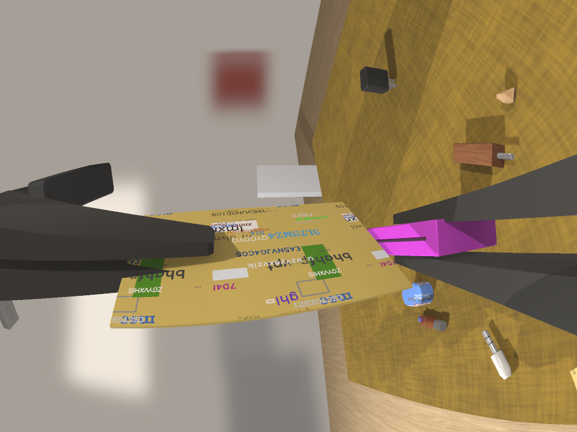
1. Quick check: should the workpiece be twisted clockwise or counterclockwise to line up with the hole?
counterclockwise

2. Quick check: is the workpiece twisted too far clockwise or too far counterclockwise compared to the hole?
clockwise

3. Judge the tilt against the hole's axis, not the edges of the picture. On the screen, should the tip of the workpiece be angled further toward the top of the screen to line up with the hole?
No

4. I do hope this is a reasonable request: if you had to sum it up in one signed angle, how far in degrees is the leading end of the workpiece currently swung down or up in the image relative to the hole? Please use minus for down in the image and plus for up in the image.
+2.4°

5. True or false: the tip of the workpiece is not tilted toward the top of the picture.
False

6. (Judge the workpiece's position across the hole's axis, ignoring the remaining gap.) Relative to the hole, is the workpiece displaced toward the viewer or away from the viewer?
Toward the viewer

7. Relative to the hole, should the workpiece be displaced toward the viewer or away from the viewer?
Away from the viewer

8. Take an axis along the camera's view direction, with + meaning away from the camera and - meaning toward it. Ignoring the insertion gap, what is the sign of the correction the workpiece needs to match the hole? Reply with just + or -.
+

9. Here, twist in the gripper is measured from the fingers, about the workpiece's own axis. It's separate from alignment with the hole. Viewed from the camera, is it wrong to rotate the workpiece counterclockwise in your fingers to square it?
No

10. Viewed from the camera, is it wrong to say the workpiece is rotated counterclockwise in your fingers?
Yes

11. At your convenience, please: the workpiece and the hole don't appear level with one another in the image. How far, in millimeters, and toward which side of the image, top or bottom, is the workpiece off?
Toward the top, 1.7 mm

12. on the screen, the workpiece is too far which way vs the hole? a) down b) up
b
